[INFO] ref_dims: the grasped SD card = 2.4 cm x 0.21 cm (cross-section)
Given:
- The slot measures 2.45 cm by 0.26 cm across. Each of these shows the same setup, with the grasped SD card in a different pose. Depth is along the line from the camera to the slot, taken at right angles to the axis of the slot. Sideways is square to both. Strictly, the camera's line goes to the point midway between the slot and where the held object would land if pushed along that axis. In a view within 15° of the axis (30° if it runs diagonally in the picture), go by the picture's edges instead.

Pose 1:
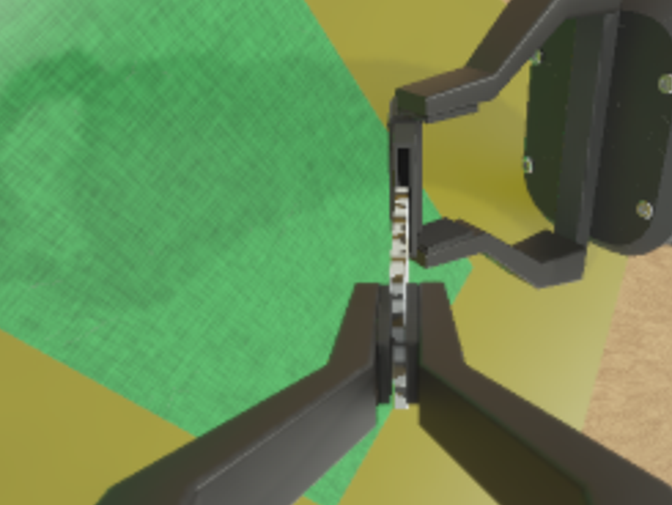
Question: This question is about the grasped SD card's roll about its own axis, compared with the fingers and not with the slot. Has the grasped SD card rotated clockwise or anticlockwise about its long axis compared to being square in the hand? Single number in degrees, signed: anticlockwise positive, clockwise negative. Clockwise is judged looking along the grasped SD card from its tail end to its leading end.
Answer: 0.0

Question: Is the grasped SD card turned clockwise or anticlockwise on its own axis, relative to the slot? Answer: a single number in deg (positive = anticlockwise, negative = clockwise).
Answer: 0.0

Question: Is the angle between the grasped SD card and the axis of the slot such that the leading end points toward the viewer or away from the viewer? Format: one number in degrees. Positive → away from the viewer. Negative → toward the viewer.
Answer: 0.0

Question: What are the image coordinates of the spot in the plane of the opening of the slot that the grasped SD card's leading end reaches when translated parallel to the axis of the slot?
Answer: (404, 202)

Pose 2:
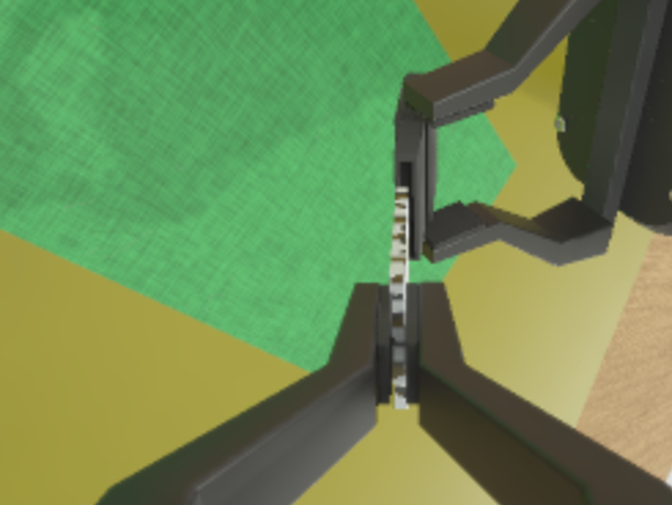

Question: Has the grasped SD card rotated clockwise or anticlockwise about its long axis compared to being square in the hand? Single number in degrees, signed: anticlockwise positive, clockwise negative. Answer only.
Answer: 0.0

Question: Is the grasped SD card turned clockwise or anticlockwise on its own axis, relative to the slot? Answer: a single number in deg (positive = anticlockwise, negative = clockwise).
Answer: 0.0

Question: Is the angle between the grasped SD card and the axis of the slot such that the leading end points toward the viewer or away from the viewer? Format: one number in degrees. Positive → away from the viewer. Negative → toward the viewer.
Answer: +13.6

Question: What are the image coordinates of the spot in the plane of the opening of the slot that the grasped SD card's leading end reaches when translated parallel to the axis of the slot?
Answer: (409, 205)

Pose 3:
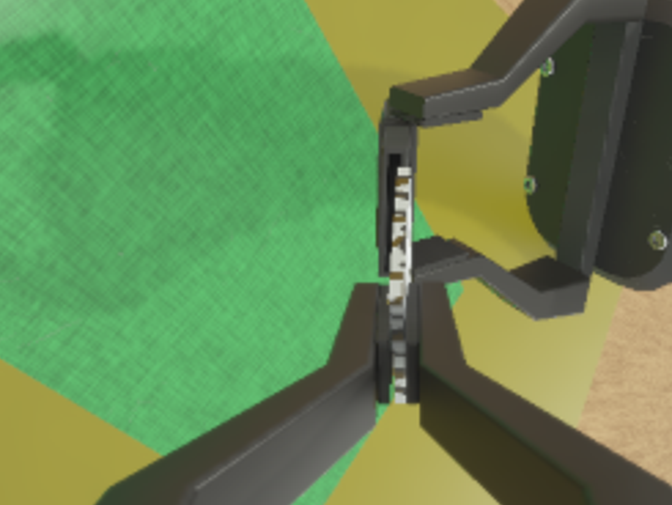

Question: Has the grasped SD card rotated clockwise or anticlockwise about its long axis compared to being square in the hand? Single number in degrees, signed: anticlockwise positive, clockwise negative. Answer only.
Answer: +0.3

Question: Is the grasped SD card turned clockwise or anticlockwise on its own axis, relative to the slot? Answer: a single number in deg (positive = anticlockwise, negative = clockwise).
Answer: +3.4

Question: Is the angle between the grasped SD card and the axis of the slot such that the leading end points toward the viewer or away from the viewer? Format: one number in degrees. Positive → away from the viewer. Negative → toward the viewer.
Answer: -14.8

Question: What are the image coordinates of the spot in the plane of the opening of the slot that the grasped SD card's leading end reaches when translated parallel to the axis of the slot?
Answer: (406, 213)

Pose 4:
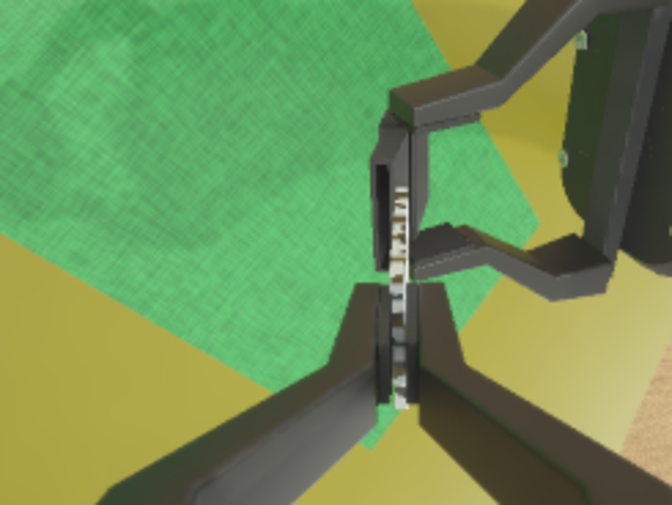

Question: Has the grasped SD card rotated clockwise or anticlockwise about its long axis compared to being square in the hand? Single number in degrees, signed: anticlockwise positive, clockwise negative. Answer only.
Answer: 0.0

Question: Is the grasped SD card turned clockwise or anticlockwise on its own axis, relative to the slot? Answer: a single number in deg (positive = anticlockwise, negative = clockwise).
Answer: +1.1

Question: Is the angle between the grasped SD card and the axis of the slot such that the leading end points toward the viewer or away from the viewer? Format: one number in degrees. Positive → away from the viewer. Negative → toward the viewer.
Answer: +9.9

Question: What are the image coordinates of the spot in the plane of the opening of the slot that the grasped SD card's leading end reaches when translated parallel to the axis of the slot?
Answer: (410, 224)

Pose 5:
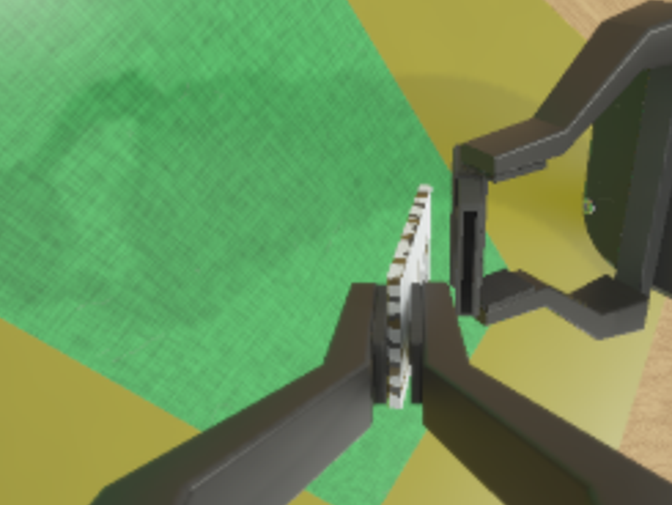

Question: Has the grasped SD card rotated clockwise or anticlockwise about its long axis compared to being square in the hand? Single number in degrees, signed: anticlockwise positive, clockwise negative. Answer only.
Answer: -1.3

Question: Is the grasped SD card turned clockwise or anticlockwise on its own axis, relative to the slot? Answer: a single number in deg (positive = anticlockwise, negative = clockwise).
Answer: -1.4

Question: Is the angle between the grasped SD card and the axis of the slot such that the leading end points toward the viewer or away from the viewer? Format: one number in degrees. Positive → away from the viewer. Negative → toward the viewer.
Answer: -0.9

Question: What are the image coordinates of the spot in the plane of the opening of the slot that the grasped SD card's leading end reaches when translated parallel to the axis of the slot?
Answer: (426, 221)

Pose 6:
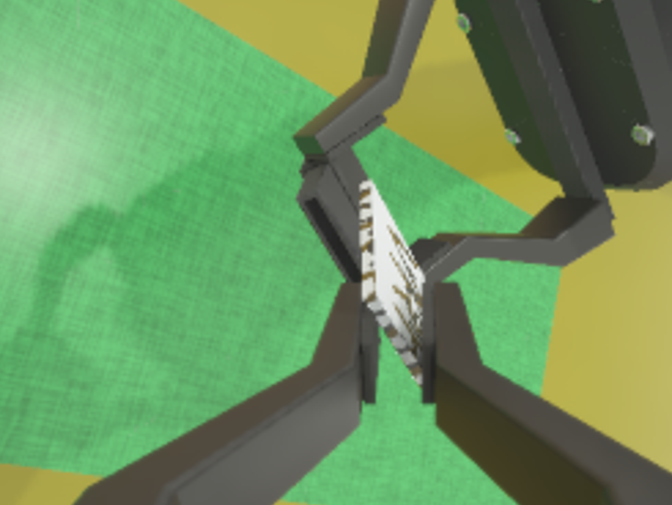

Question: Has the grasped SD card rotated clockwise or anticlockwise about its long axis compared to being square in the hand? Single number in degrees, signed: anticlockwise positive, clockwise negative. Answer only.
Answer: +22.8

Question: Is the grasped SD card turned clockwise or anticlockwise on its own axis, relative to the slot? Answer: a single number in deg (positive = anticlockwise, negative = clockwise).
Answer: -2.0

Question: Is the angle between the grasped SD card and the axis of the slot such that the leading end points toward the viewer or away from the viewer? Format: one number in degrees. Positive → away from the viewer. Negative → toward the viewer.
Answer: -6.5

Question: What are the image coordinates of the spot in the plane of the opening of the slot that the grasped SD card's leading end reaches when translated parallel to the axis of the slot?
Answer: (394, 228)

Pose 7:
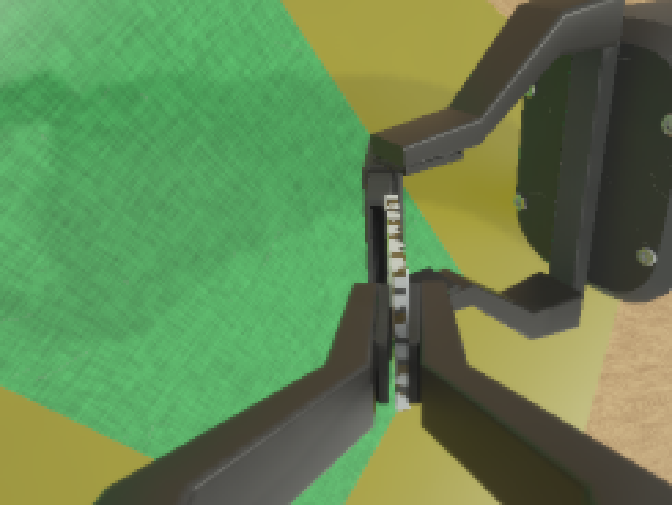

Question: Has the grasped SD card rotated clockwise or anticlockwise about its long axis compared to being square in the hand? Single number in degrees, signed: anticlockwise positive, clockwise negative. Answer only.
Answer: +0.1

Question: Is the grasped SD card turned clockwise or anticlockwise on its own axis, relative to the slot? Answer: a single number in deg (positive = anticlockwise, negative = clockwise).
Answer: 0.0

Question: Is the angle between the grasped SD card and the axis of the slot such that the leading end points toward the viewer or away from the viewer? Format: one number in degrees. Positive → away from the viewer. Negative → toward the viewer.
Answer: +4.5

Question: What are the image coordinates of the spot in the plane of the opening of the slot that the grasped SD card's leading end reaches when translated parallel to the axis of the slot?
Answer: (393, 250)

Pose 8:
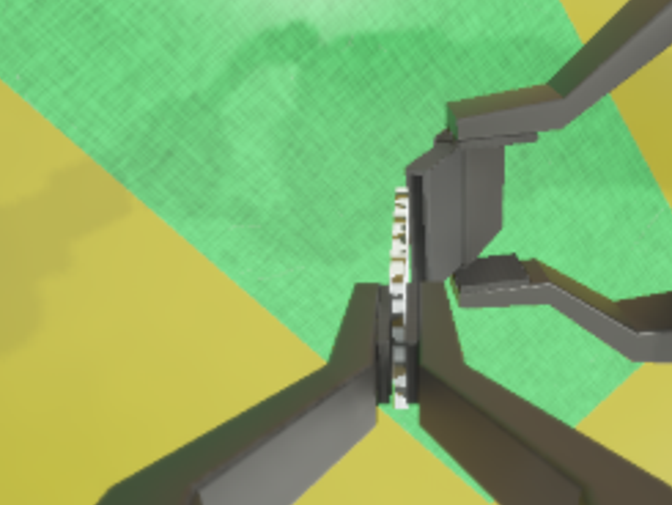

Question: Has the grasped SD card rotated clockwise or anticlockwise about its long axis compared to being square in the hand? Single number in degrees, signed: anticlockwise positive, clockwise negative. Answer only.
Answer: 0.0

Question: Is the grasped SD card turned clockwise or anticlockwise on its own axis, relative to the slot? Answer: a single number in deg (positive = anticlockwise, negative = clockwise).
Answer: -1.6

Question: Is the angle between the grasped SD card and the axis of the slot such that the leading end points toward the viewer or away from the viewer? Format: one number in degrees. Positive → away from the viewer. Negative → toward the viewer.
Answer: +22.4

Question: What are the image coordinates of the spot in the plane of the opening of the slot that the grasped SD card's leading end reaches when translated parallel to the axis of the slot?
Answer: (412, 238)
